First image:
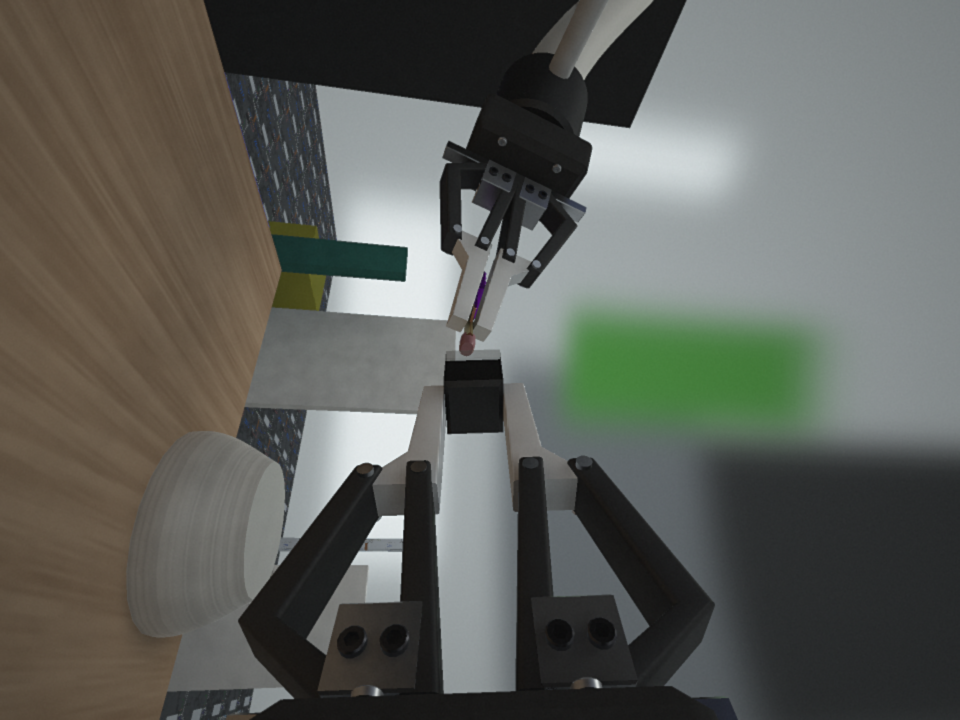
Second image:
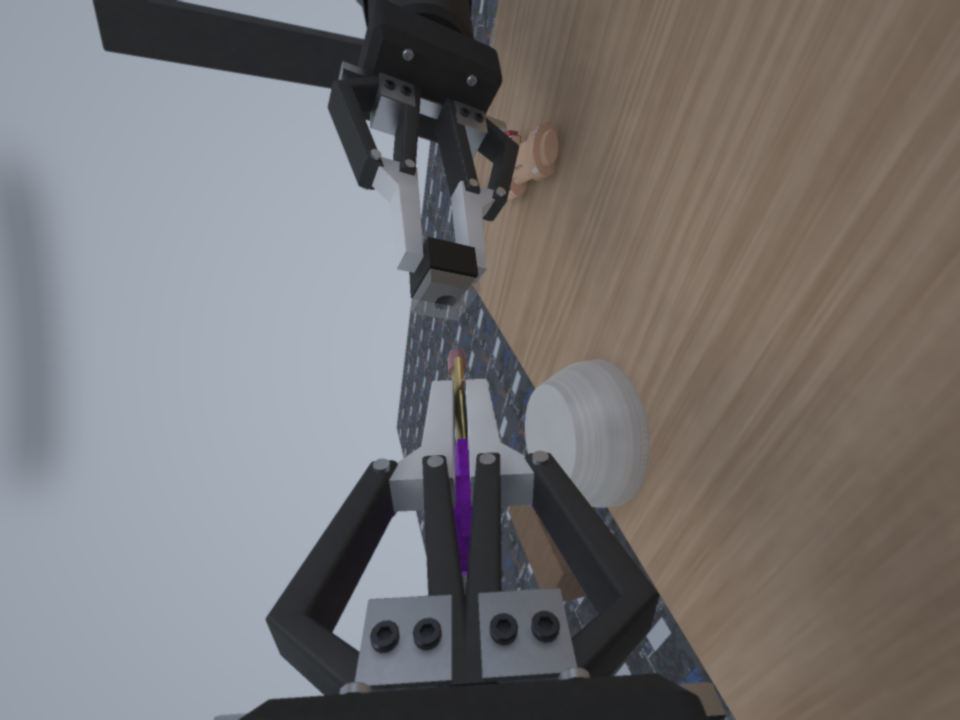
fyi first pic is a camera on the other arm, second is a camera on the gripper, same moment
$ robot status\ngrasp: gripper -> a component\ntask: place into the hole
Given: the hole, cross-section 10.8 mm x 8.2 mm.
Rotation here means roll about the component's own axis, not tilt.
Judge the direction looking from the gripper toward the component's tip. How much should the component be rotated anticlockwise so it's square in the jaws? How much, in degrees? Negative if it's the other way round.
9

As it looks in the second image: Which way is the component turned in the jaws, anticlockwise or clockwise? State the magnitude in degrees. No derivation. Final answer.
Clockwise, 9°

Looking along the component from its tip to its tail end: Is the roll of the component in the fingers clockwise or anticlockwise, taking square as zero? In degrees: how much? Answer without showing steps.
Anticlockwise, 9°

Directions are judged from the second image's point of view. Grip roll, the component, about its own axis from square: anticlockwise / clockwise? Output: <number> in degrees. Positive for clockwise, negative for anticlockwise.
9
